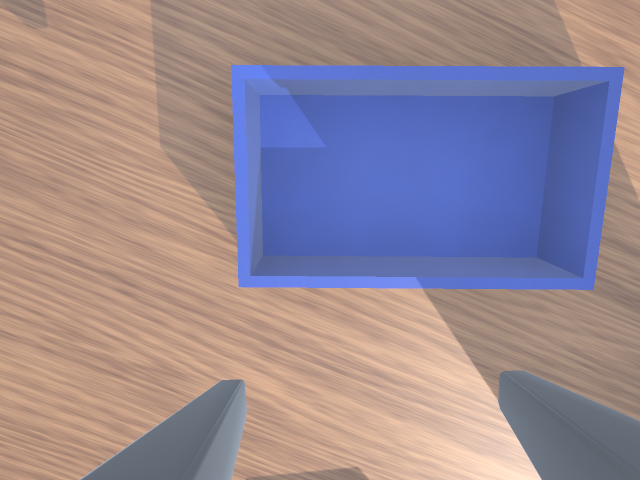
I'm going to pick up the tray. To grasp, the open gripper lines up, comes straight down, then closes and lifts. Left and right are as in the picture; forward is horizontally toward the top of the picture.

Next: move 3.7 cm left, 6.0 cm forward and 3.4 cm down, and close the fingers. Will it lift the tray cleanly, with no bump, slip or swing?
No

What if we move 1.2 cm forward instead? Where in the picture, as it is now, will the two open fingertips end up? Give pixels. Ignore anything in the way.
(244, 349) and (503, 340)

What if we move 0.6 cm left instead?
(219, 396) and (472, 388)
